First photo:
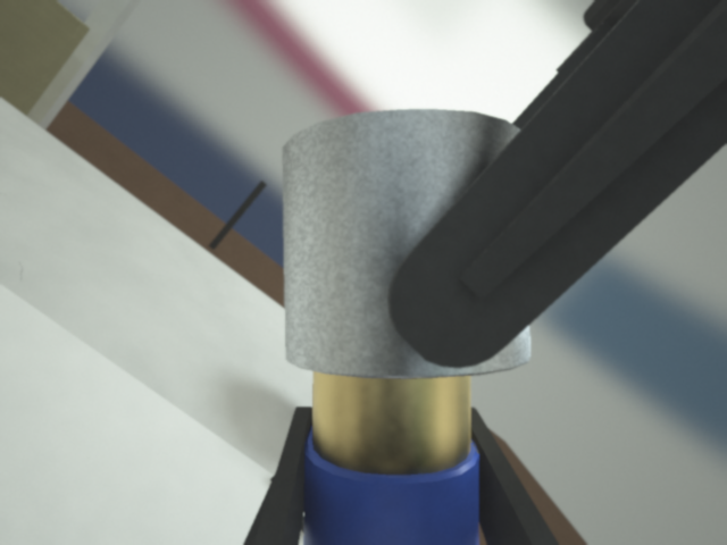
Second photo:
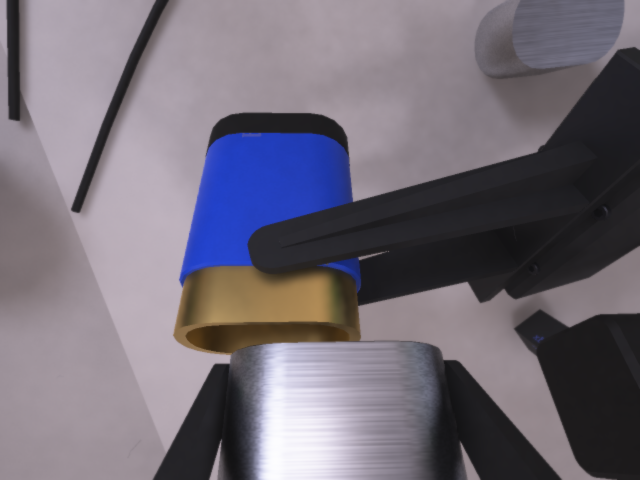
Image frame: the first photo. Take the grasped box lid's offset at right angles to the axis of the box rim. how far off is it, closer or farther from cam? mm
closer, 17.7 mm
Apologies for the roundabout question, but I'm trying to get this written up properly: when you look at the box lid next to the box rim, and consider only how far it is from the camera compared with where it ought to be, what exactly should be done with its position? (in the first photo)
Move it farther from the camera
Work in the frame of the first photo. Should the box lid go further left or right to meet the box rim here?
left
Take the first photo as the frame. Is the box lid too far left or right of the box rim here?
right
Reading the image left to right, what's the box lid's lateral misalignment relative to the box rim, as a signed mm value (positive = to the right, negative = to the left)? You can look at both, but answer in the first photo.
+1.9 mm
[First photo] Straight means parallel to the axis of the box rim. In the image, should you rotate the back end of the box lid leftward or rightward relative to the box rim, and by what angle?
Rightward, 2°
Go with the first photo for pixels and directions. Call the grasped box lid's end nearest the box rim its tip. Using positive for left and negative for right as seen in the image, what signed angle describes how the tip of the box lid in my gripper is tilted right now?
-2°
